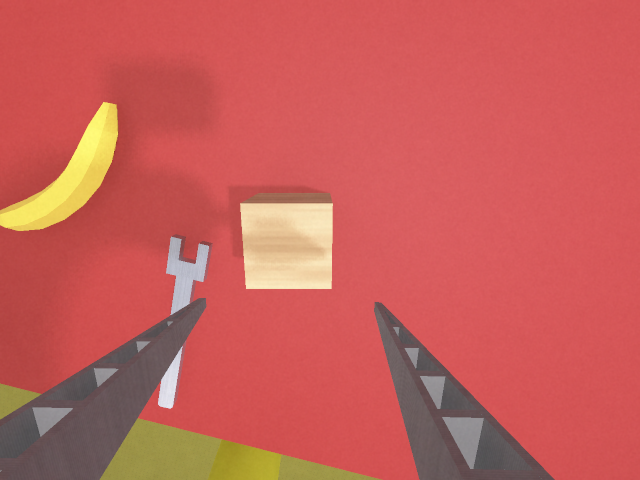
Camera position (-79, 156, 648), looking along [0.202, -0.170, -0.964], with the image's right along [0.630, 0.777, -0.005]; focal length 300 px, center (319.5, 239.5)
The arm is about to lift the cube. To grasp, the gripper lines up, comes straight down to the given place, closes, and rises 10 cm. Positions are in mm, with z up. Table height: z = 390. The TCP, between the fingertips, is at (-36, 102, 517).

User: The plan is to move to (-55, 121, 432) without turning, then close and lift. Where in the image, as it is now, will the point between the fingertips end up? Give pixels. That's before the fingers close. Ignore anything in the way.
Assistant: (305, 216)

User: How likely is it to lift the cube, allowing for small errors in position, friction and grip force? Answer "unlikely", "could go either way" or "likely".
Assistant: could go either way

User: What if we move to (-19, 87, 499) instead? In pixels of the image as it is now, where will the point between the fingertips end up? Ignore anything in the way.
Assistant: (292, 325)

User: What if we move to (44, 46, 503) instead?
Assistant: (308, 438)
